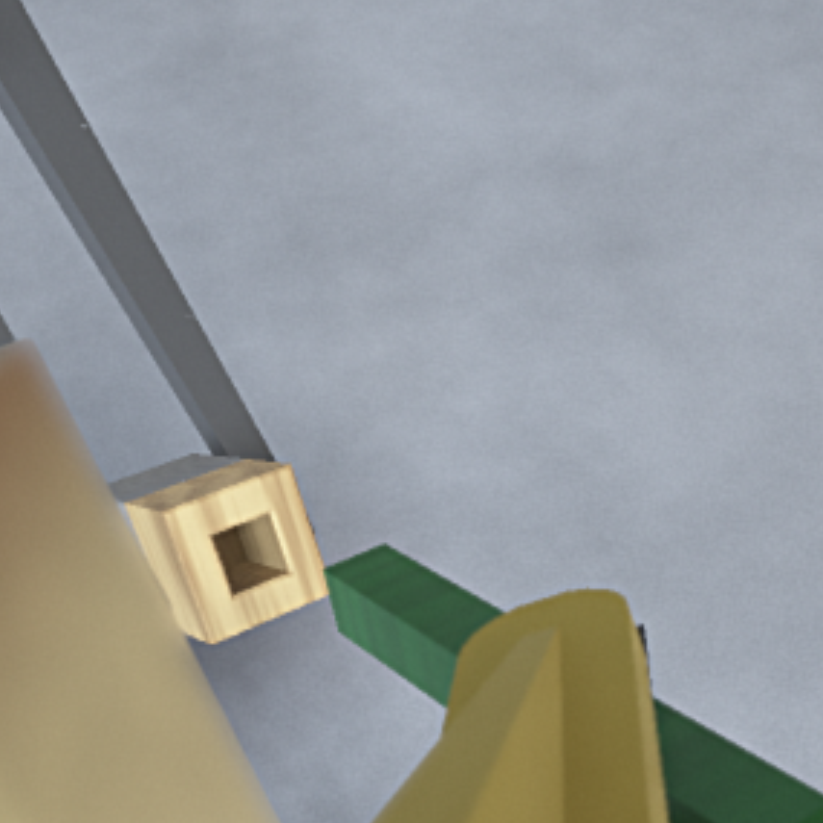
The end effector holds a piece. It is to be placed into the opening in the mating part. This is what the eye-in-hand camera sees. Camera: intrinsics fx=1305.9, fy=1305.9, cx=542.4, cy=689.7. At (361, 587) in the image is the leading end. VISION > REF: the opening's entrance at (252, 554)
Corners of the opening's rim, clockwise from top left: (212, 535), (270, 512), (291, 572), (234, 596)
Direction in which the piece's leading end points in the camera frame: [-0.57, -0.36, 0.74]
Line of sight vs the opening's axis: 22°
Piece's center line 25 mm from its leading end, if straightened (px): (482, 620)
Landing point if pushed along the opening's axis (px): (269, 562)
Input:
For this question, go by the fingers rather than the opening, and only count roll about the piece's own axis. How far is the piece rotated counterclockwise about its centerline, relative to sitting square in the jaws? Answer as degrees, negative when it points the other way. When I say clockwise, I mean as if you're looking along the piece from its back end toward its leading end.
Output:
-6
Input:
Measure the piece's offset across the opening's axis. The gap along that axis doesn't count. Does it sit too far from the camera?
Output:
Yes.
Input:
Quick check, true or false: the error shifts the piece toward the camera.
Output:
False
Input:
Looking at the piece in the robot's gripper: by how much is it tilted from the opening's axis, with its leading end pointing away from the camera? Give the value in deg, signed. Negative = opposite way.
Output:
-5
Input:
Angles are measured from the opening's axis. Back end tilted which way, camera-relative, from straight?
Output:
Away from the camera.
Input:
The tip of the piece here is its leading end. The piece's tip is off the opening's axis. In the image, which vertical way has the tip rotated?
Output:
Up
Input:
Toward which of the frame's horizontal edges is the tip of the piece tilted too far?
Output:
Toward the top edge
